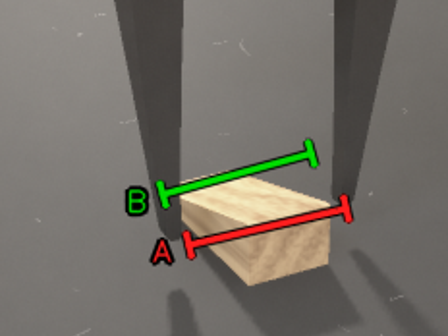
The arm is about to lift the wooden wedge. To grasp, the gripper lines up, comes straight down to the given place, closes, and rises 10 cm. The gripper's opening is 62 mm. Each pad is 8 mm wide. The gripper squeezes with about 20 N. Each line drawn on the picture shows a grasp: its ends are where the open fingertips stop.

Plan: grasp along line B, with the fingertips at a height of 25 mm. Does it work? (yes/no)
no
